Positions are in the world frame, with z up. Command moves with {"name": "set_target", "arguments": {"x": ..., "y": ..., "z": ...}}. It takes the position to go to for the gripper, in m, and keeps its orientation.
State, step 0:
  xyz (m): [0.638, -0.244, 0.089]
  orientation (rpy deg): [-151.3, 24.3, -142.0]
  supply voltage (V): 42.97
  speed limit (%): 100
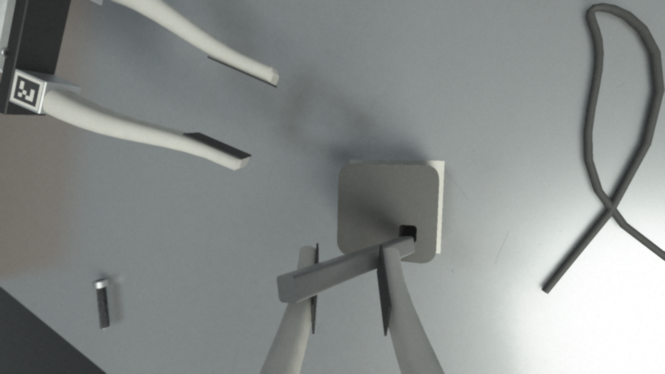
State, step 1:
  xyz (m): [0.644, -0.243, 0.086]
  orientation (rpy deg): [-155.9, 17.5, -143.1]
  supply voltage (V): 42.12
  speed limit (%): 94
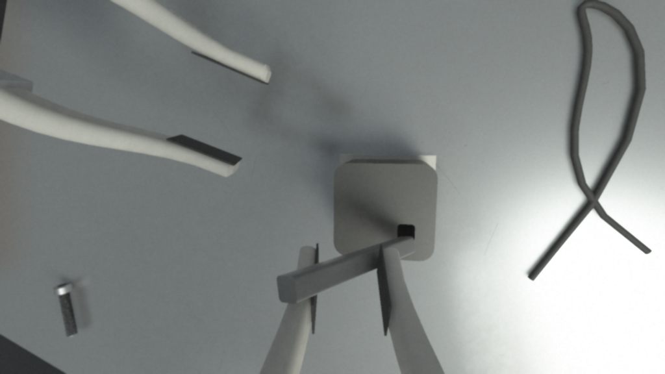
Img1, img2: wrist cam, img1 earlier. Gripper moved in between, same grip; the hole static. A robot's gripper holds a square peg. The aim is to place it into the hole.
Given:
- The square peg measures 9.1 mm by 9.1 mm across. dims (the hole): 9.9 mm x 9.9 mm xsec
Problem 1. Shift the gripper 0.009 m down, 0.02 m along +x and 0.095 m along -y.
{"name": "set_target", "arguments": {"x": 0.664, "y": -0.338, "z": 0.077}}
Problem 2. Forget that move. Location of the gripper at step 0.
[0.638, -0.244, 0.089]
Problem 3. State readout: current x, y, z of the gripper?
[0.644, -0.243, 0.086]
